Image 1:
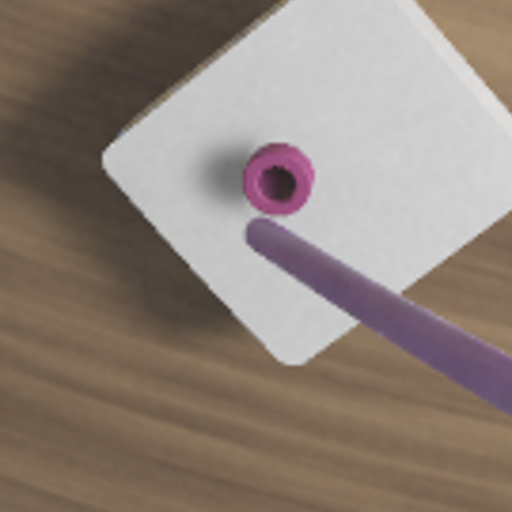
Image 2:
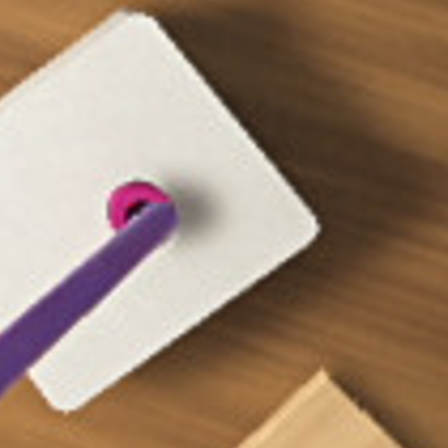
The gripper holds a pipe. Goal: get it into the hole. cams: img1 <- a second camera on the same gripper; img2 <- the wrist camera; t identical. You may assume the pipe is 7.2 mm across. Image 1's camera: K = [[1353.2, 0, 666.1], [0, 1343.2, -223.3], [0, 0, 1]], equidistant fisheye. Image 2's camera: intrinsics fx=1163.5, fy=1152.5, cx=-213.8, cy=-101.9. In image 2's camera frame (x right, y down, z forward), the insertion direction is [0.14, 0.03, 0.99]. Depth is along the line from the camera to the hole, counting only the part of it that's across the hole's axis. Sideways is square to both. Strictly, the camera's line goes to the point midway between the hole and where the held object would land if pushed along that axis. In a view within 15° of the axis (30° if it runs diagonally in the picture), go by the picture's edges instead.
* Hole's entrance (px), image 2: (143, 218)
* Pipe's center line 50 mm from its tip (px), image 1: (365, 300)
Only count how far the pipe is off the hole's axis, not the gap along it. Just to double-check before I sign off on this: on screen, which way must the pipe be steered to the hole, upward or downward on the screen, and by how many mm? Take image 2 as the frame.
Downward, 4.2 mm
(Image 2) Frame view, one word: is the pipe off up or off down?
up
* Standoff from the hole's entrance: 17.5 mm
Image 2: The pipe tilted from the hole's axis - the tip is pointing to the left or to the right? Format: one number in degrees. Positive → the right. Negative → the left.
+28
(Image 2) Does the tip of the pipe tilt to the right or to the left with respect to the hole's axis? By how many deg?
Right, 28°
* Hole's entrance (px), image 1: (276, 185)
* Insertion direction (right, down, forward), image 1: [-0.14, -0.03, 0.99]
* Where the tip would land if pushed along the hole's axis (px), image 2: (147, 200)
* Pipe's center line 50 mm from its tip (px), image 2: (64, 306)
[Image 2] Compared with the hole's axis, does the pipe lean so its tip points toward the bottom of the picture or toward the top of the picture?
Up
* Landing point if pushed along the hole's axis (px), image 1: (273, 203)
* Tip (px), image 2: (161, 219)
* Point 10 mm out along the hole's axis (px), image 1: (269, 201)
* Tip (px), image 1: (261, 234)
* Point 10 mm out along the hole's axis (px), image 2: (150, 230)
